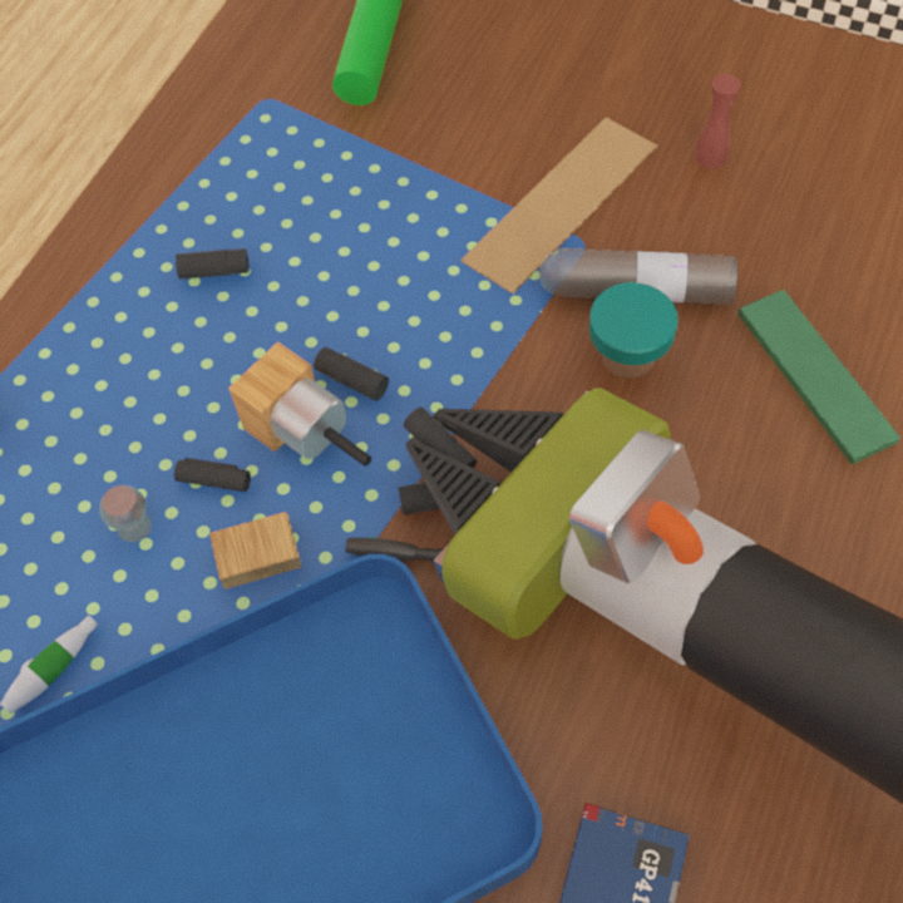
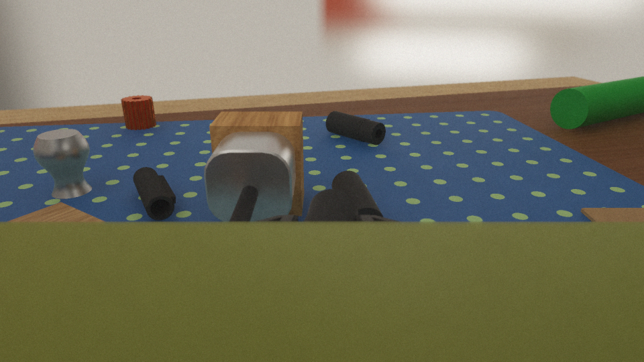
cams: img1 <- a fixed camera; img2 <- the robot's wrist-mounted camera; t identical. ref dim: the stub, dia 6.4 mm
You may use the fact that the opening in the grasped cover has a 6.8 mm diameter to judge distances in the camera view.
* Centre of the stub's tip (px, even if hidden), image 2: [236, 231]
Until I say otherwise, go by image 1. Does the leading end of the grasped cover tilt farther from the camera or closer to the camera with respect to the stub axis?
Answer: Closer
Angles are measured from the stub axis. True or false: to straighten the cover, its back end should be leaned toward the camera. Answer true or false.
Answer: true
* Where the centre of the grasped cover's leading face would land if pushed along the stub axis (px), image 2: [333, 202]
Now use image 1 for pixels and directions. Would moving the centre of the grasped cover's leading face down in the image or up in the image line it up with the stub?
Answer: Down
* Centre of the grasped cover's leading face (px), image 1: [413, 416]
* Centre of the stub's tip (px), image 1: [368, 462]
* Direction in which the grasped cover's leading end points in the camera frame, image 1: [-0.68, -0.67, 0.29]
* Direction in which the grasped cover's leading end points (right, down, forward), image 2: [0.13, -0.49, 0.86]
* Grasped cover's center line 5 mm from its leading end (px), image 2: [331, 218]
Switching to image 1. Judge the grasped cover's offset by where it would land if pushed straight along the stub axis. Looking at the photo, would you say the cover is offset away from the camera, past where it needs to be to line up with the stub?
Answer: Yes
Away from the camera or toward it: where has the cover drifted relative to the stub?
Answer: Away from it
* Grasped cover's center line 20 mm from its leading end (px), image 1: [438, 442]
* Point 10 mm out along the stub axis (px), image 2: [230, 247]
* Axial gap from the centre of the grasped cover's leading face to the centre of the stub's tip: 4.7 mm
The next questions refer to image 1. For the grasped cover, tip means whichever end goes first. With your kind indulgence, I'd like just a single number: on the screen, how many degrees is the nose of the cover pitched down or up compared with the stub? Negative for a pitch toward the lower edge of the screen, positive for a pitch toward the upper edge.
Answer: +9.3°
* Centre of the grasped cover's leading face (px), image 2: [333, 209]
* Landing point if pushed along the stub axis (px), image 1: [406, 412]
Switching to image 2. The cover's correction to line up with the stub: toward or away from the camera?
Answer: Away
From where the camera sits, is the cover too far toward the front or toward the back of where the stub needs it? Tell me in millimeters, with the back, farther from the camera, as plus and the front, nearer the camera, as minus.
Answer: -15.8 mm
